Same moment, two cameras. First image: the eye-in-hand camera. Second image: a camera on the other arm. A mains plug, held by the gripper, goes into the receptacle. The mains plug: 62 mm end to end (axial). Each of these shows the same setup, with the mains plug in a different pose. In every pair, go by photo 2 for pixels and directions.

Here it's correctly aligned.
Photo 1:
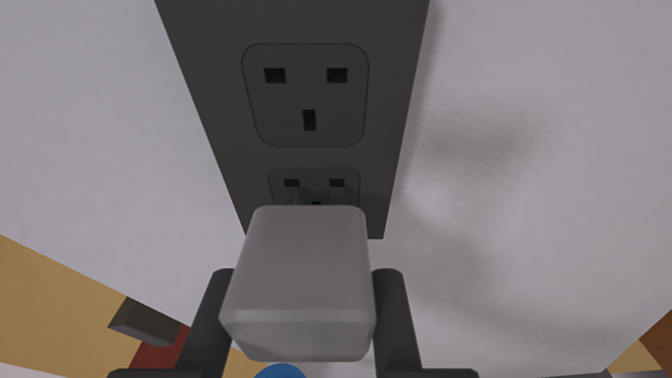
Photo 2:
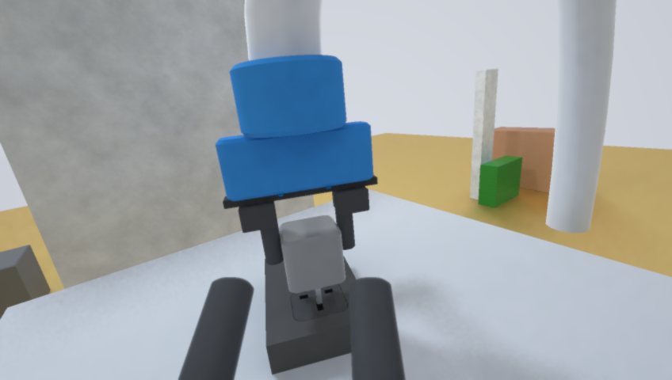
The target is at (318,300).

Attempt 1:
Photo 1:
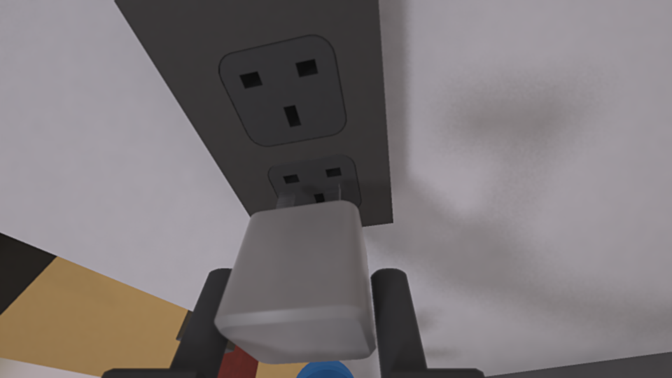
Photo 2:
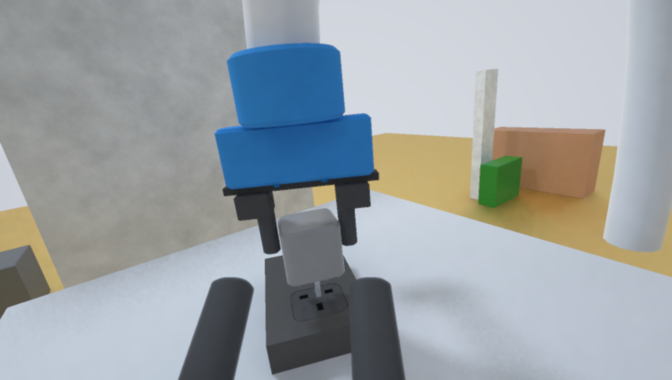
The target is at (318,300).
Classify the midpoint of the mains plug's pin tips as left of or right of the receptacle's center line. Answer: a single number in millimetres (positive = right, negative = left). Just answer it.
-0.1

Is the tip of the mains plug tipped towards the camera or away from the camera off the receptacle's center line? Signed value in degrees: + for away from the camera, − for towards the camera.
0

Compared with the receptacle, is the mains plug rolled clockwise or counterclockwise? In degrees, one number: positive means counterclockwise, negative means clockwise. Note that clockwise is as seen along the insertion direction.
0

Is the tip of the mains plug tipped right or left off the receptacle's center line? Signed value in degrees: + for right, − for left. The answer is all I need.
0
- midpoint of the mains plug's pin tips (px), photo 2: (316,289)

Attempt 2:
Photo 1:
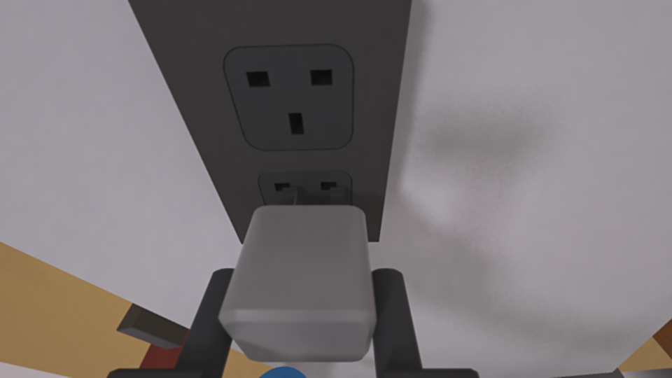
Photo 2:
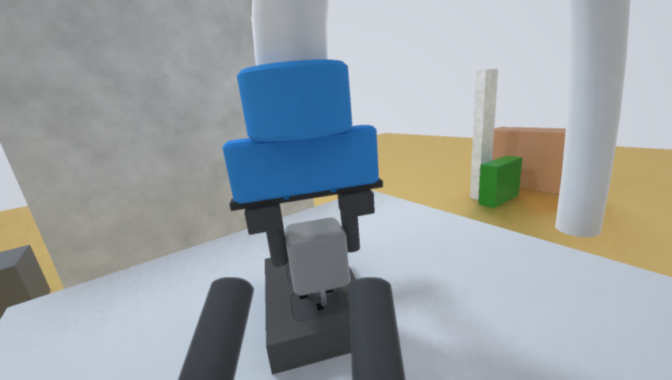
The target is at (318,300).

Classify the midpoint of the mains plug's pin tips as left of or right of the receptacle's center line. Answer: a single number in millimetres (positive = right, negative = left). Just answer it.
3.8

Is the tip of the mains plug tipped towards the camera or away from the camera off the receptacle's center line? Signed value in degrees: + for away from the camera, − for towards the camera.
0

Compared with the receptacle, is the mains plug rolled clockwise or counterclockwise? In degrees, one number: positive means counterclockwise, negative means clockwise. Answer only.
-2

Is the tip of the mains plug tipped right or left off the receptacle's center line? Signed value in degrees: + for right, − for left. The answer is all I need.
0
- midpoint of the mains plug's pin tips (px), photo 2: (322,297)

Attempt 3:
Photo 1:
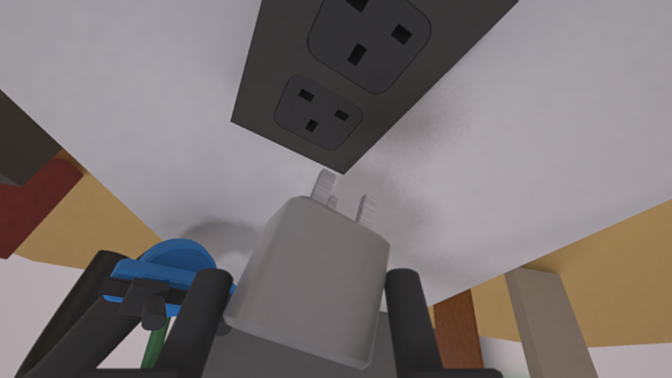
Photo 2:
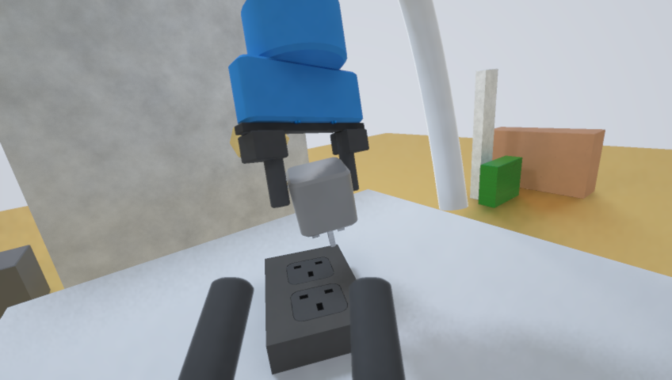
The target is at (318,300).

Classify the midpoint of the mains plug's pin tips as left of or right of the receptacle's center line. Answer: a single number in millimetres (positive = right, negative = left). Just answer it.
16.4

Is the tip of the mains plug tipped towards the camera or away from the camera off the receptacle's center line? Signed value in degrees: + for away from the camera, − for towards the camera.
7

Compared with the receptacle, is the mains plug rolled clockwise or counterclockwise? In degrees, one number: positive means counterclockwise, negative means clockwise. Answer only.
-1

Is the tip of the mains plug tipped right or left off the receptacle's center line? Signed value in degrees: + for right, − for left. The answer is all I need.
5
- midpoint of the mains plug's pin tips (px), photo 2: (330,239)
